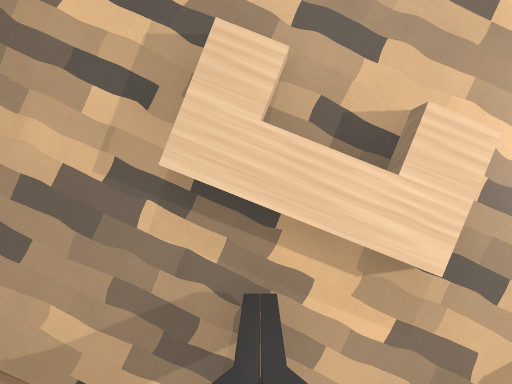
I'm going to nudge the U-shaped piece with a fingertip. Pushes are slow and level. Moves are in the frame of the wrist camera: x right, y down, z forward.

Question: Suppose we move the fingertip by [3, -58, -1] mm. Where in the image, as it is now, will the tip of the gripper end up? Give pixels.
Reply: [268, 169]

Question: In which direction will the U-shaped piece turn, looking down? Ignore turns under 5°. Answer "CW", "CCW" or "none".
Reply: CW
